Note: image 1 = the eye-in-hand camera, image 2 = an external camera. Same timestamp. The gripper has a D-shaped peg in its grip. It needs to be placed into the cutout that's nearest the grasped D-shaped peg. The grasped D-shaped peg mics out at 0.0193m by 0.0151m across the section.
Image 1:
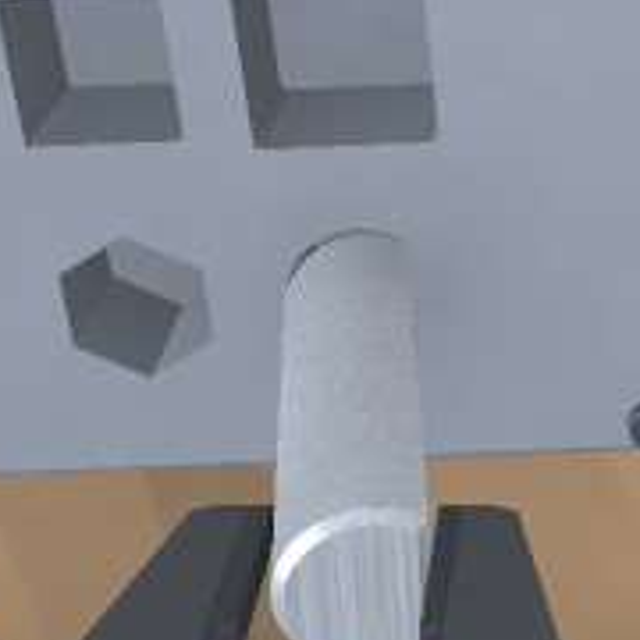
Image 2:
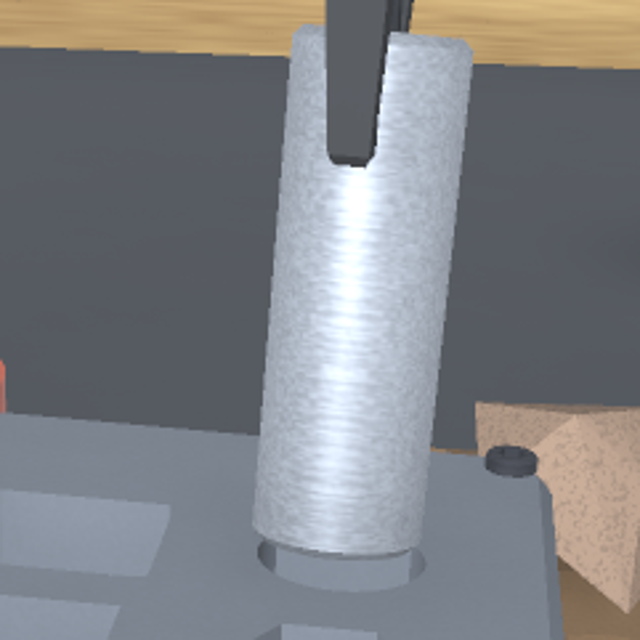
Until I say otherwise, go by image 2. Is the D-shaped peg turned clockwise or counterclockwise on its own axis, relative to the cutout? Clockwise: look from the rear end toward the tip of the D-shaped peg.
clockwise

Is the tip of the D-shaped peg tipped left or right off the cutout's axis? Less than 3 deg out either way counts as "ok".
ok

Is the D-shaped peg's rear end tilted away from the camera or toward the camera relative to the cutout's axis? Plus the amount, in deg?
away, 9 deg

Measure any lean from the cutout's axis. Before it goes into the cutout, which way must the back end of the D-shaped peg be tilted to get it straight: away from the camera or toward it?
The back end must be tilted 9° toward the camera.

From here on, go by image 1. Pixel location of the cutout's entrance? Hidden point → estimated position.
(366, 298)

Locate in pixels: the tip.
(365, 300)

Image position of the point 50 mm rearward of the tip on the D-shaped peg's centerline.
(373, 560)

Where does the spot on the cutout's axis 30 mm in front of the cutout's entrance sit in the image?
(328, 439)

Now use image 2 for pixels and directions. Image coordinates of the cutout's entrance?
(341, 556)

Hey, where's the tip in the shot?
(335, 541)

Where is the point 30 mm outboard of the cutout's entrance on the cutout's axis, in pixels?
(362, 301)

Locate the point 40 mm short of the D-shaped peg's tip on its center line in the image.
(369, 182)

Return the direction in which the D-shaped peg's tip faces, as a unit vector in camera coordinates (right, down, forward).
[-0.09, 0.94, 0.32]

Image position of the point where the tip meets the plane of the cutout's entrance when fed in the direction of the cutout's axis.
(334, 555)

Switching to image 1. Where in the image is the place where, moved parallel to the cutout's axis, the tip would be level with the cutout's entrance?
(367, 292)
